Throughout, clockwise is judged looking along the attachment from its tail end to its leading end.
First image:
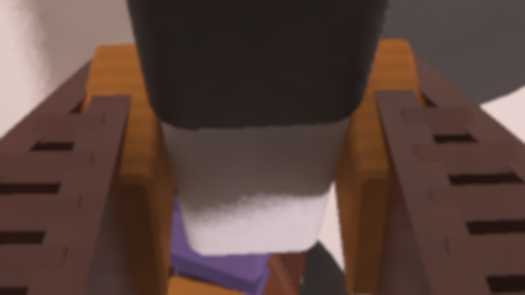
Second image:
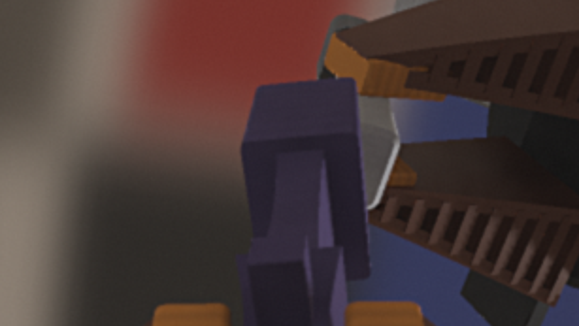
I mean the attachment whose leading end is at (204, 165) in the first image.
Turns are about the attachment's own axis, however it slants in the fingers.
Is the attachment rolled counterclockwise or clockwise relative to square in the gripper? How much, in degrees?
6.7° counterclockwise
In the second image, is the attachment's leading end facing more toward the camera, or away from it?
away
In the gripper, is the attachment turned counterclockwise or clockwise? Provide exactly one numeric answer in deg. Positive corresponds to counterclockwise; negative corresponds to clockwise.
6.7
